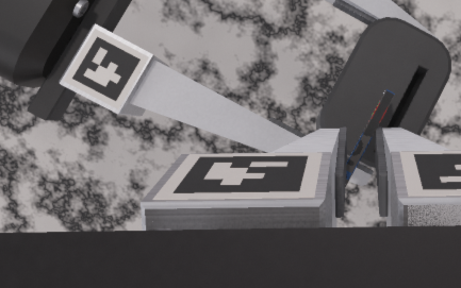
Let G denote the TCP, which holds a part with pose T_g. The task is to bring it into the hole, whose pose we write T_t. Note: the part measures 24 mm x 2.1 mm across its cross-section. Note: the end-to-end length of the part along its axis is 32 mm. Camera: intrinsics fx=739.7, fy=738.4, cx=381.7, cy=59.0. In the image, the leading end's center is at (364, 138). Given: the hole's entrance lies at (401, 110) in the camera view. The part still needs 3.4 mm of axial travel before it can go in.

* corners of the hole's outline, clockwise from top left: (419, 65), (427, 70), (383, 156), (374, 151)
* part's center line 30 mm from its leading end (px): (362, 144)
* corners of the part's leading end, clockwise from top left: (383, 93), (391, 97), (344, 184), (336, 180)
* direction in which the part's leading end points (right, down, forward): [-0.01, 0.07, 1.00]
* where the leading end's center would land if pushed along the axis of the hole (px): (363, 138)
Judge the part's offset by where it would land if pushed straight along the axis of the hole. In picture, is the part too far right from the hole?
No
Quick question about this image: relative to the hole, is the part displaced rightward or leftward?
It's displaced leftward.
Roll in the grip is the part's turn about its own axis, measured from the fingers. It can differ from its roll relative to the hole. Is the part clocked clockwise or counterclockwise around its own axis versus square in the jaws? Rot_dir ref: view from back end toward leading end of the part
clockwise
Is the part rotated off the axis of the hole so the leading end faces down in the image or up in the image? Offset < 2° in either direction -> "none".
up
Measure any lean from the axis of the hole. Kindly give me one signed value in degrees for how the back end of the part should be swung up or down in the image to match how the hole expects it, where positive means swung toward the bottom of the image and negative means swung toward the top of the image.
-2.9°
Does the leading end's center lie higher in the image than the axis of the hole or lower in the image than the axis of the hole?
lower
